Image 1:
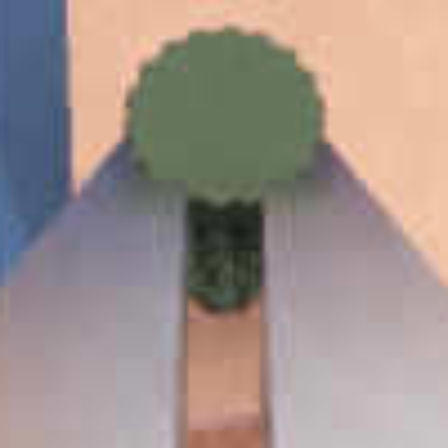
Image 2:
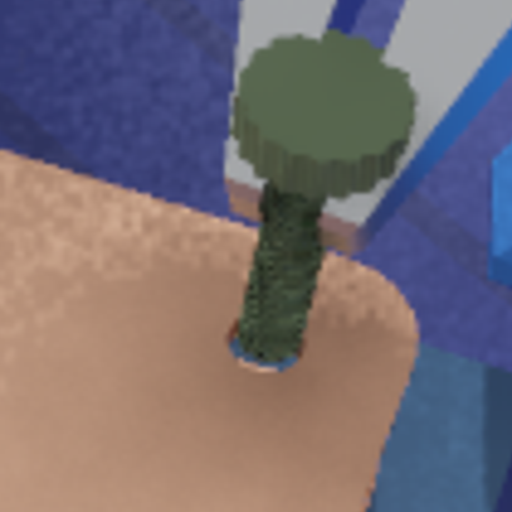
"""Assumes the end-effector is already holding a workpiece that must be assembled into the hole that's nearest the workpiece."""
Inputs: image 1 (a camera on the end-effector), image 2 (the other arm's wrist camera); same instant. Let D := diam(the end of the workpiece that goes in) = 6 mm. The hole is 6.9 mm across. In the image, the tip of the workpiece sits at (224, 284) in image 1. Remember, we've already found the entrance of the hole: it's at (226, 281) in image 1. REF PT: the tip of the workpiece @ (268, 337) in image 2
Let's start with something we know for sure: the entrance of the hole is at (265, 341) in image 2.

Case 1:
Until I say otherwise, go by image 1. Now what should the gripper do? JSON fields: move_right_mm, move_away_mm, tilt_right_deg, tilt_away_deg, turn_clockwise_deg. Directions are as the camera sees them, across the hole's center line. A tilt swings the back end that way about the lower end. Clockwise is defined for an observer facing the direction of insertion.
{"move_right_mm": 0.1, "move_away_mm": 0.4, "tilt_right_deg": 0, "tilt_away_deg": 0, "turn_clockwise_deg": 0}
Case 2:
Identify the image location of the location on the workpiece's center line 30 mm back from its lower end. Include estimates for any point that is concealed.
(224, 128)
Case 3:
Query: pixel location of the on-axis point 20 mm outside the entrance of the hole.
(224, 183)
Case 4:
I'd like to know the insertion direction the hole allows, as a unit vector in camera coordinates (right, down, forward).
[0.01, 0.42, 0.91]
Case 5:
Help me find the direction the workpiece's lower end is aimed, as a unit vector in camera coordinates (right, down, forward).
[0.00, 0.42, 0.91]
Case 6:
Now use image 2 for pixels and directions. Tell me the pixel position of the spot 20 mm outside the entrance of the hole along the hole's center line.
(301, 198)
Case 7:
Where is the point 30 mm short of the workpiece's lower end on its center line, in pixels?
(322, 114)
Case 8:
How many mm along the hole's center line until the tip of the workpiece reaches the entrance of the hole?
0.2 mm
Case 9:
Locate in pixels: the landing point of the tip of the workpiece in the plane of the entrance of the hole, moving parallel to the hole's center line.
(268, 338)
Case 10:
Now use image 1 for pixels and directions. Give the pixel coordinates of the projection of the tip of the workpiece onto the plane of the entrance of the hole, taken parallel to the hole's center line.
(224, 285)
